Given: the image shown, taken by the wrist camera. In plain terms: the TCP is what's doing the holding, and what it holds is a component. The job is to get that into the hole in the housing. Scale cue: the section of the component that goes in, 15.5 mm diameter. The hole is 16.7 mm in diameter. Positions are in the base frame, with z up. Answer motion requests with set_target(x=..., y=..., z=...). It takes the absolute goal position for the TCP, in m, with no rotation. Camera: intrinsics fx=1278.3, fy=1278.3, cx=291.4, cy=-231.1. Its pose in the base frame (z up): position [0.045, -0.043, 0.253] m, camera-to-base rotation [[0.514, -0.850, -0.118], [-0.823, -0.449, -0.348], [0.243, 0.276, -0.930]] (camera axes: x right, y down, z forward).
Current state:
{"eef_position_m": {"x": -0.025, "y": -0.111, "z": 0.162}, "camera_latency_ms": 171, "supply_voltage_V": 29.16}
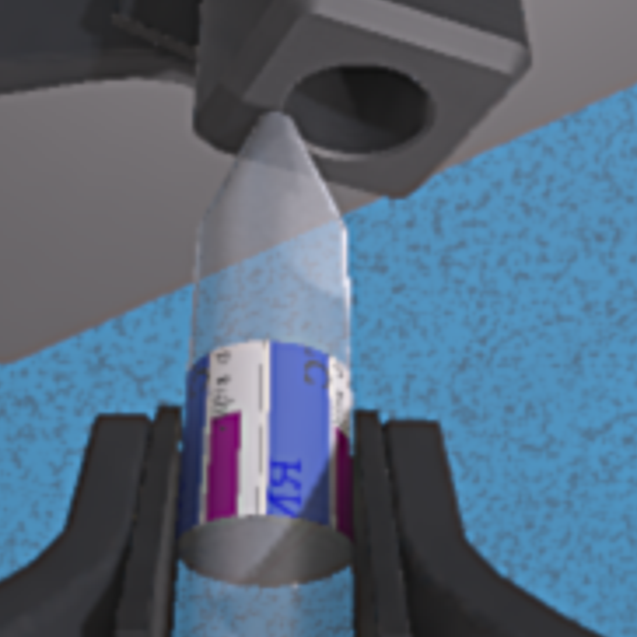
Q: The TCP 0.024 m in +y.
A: set_target(x=-0.025, y=-0.087, z=0.162)
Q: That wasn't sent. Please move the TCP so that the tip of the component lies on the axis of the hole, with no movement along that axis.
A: set_target(x=-0.019, y=-0.118, z=0.165)
